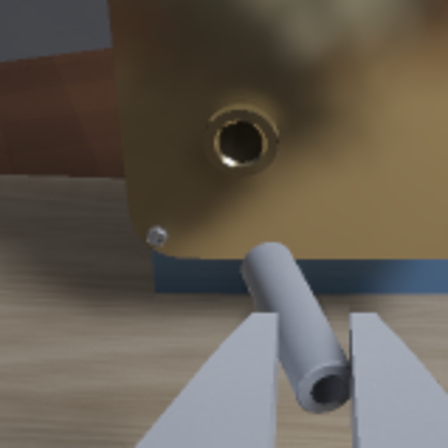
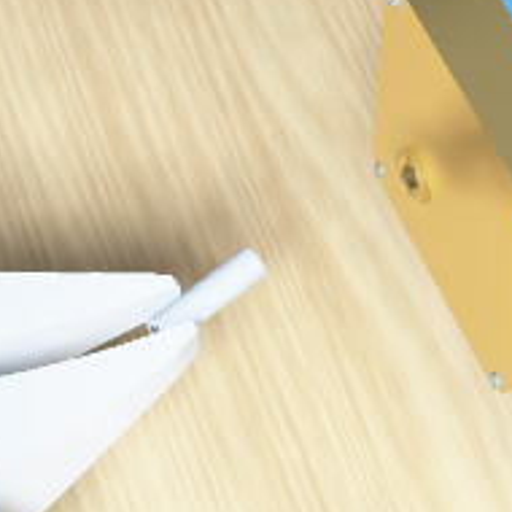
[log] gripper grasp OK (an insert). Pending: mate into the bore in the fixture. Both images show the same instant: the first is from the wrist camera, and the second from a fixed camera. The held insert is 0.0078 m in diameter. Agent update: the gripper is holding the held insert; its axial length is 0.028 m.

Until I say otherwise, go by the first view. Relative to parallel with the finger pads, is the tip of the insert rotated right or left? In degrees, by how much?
left, 18°

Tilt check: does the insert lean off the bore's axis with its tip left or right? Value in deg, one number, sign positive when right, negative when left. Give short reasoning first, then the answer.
Tip at (266, 265)
20 mm back along its center line: (308, 349)
If it were straight, that would be at (259, 352)
The difference has a component of 48.2 px right
At about 7.79 px/mm, that's 48.2 / 7.79 = 6.2 mm
Its back end leans asin(6.2 / 20) = 18° that way, so its tip points left
Final answer: -18
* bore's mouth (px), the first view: (240, 143)
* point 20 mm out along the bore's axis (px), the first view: (231, 194)
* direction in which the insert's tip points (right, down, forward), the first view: [-0.30, -0.41, 0.86]
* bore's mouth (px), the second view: (408, 177)
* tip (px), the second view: (253, 261)
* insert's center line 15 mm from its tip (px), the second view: (202, 300)
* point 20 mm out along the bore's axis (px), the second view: (330, 206)
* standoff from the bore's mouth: 42.2 mm
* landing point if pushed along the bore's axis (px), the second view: (421, 199)
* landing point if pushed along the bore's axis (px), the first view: (277, 141)

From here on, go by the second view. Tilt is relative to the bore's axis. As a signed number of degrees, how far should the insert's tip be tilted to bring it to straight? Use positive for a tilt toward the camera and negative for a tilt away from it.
+9°

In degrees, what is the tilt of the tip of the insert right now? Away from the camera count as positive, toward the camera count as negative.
+9°

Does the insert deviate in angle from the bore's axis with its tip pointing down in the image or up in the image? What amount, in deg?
up, 16°

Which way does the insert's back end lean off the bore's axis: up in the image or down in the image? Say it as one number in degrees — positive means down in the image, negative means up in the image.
16
